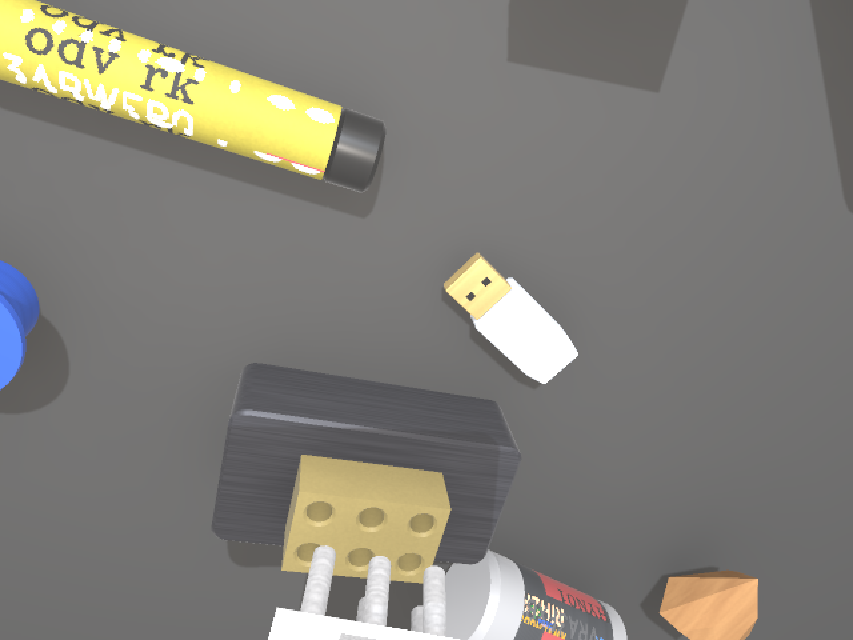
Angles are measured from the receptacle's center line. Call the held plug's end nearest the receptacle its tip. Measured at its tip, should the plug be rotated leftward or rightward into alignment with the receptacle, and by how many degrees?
Leftward, 8°
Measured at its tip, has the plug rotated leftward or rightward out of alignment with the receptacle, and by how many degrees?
Rightward, 8°
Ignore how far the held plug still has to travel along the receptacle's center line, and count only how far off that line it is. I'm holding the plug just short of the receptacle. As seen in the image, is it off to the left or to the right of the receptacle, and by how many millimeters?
To the right, 1 mm
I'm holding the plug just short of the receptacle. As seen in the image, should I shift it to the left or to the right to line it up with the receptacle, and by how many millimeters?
To the left, 1 mm
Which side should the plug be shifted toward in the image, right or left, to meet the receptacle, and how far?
Left, 1 mm
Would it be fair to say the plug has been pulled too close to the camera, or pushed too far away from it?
pushed
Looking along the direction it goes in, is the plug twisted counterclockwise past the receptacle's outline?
Yes.
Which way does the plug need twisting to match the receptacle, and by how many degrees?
Clockwise, 2°
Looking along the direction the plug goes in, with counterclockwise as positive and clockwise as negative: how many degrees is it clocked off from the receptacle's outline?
2°
